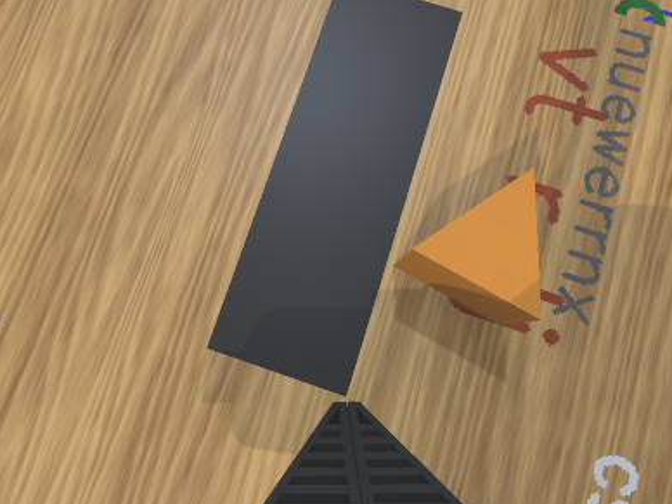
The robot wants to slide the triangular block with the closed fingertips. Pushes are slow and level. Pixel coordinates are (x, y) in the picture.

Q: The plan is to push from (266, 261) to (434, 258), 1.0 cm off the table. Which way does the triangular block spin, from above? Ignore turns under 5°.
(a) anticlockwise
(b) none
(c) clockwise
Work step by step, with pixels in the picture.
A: In the picture, it goes mostly right.
The center of mass is at (477, 253). Projected to the push's height, it's at (471, 256).
The push's line passes through the center of mass.
Pushing right, through the center of mass, slides it with almost no turn.
Answer: b
